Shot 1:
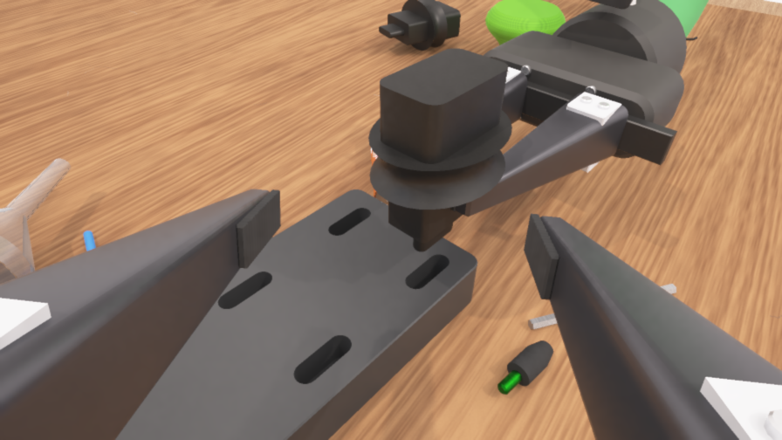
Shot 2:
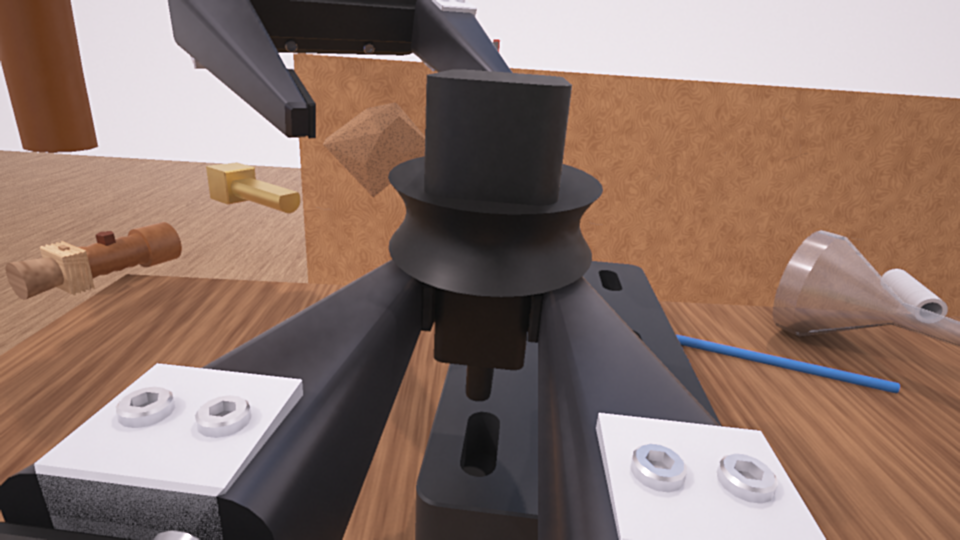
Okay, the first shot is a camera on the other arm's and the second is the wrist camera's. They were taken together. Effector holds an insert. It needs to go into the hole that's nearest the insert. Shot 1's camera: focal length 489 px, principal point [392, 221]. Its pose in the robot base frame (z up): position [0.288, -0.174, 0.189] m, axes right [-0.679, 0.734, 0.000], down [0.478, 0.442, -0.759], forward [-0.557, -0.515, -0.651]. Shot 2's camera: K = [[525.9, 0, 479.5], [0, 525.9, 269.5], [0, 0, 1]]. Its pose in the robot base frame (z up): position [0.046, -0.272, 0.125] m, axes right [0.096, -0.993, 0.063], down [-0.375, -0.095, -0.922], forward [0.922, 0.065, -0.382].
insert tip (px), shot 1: [433, 237]
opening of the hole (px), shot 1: [427, 271]
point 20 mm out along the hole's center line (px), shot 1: [429, 239]
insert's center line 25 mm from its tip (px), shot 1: [436, 190]
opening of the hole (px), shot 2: [481, 441]
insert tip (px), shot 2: [481, 375]
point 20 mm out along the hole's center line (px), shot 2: [486, 380]
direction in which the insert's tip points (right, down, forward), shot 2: [-0.06, 0.92, 0.39]
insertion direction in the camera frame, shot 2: [-0.06, 0.92, 0.38]
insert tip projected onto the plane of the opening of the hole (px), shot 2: [476, 441]
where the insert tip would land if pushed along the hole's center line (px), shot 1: [430, 272]
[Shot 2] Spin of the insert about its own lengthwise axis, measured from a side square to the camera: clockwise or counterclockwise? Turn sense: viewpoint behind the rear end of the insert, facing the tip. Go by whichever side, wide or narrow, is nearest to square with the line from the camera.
clockwise
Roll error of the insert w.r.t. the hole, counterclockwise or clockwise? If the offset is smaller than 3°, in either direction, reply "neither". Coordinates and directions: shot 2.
neither
